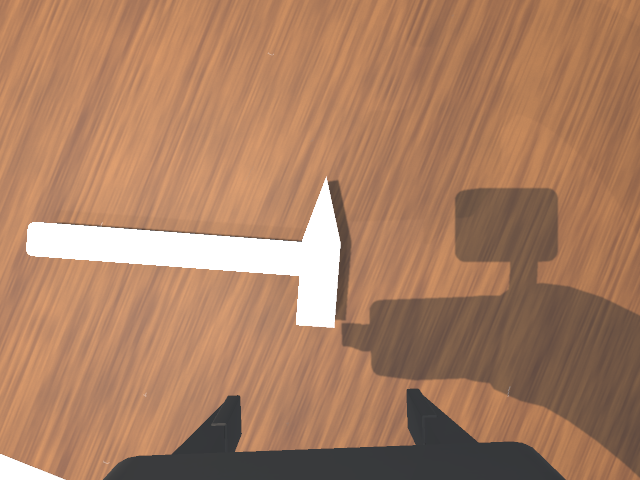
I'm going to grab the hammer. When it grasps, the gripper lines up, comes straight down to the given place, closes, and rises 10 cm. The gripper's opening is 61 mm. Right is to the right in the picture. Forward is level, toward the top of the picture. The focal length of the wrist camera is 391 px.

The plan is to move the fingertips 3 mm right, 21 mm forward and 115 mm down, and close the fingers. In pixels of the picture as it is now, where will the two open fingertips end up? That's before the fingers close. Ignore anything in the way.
[280, 304] and [372, 301]

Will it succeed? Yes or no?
Yes
